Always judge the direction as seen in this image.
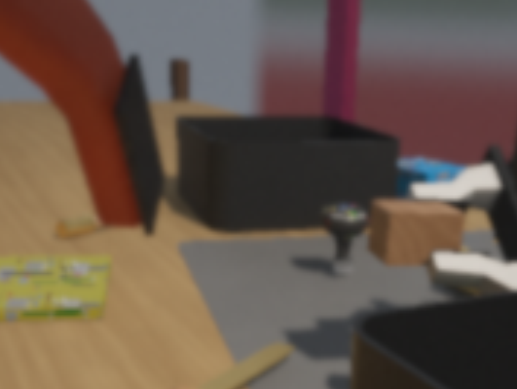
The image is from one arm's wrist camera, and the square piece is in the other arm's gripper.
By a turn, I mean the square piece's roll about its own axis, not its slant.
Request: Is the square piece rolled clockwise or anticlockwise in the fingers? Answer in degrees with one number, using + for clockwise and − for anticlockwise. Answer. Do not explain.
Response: -31
